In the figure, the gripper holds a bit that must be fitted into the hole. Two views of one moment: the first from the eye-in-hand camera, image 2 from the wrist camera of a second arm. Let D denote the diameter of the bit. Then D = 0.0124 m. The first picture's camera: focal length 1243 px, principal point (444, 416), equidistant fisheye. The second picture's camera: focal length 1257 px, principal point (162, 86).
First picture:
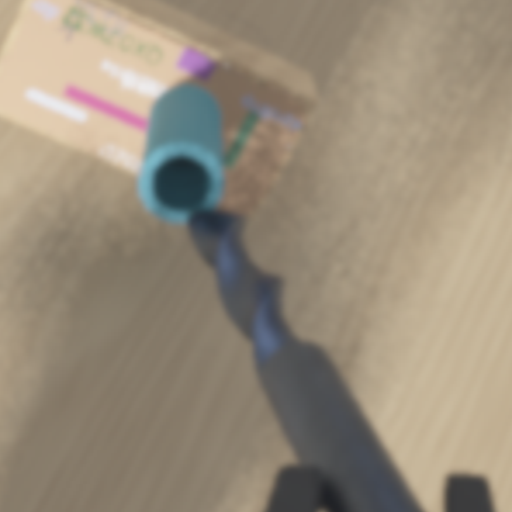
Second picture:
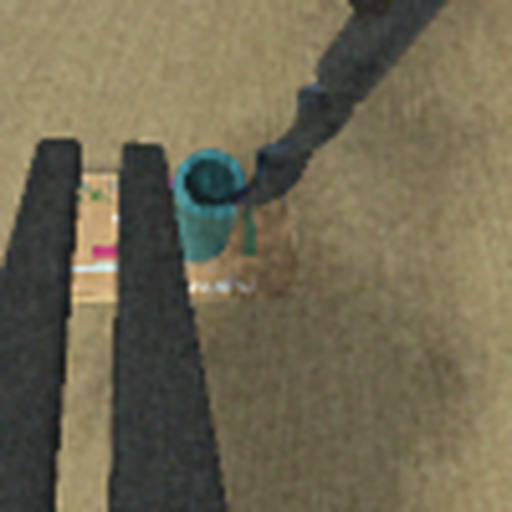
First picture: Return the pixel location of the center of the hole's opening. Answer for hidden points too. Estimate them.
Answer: (181, 183)

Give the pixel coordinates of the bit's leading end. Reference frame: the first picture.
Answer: (215, 221)

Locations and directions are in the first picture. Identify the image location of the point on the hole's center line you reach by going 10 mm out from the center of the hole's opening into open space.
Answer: (180, 200)

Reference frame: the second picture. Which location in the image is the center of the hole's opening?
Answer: (210, 183)

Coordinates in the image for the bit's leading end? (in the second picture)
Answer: (251, 197)

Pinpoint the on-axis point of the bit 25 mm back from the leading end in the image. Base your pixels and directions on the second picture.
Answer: (281, 158)

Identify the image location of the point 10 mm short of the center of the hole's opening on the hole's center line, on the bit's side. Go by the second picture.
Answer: (213, 170)

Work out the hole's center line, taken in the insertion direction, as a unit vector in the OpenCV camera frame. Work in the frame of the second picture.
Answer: [-0.04, 0.37, 0.93]

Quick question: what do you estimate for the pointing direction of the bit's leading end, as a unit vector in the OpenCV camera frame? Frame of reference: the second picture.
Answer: [-0.21, 0.43, 0.88]

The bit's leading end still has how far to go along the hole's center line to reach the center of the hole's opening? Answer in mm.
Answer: 1 mm

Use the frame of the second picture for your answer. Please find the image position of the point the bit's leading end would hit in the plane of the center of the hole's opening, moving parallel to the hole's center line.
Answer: (250, 199)

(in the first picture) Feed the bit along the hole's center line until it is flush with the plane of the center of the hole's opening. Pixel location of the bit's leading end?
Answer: (215, 219)

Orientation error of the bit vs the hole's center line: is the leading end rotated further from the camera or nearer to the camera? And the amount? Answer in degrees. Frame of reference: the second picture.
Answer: Nearer, 7.2 degrees

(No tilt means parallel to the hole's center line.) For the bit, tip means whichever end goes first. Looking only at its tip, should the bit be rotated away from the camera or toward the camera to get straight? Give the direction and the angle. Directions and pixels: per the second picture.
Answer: Away from the camera, 7.2°

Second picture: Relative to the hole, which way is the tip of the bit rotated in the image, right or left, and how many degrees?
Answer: Left, 7.7 degrees

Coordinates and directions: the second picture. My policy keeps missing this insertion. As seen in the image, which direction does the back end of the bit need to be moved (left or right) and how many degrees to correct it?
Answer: Left, 7.7 degrees

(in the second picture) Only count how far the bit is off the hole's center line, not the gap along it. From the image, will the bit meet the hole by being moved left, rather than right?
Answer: Yes

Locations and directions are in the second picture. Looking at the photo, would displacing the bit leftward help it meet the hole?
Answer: Yes
